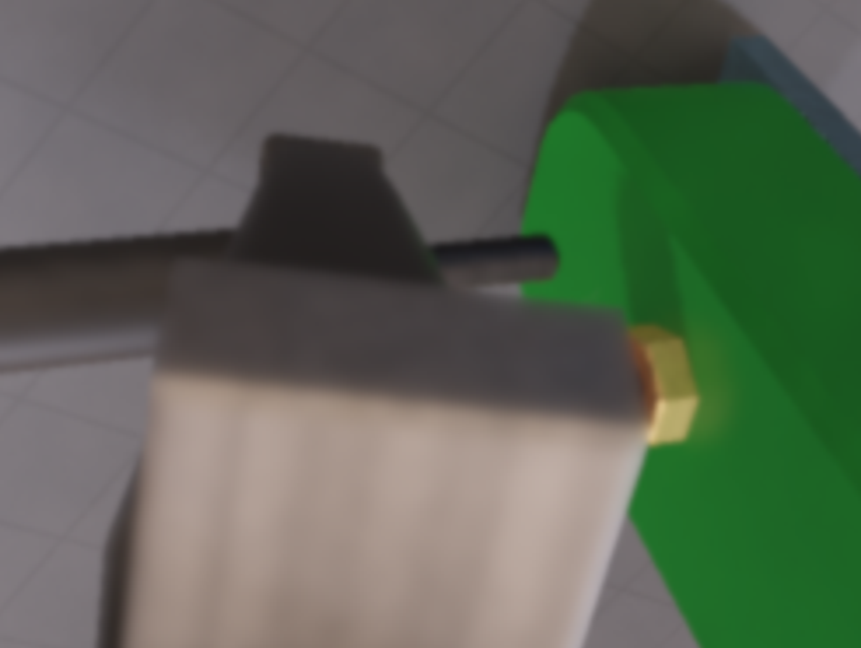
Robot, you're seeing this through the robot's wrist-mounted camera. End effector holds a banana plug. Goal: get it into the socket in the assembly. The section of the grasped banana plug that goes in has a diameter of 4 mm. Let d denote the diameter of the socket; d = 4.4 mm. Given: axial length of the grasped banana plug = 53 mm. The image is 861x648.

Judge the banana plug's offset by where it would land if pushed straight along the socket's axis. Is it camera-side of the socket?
Yes.
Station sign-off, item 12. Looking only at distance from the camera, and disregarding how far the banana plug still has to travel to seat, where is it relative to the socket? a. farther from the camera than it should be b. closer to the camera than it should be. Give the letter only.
b
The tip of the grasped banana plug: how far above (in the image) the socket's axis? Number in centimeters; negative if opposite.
1.2
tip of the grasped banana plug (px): (552, 255)
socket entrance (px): (632, 385)
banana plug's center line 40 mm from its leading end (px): (81, 301)
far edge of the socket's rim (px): (621, 385)
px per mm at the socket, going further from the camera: 5.1
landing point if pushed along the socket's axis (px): (675, 243)
